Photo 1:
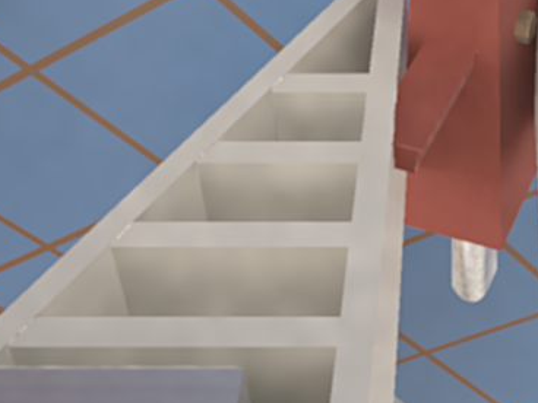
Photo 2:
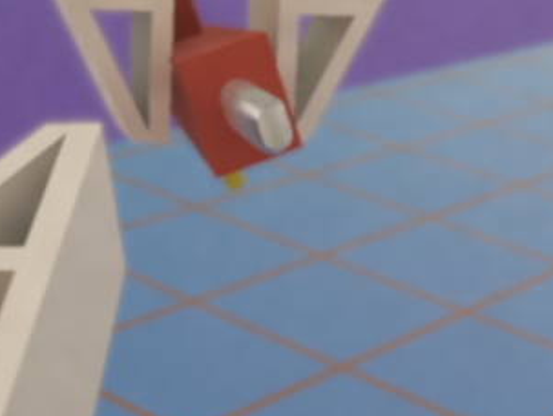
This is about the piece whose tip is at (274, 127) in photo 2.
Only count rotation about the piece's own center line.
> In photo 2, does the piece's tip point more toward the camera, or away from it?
Toward
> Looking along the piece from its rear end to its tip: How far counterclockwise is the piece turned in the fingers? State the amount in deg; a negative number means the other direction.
-20
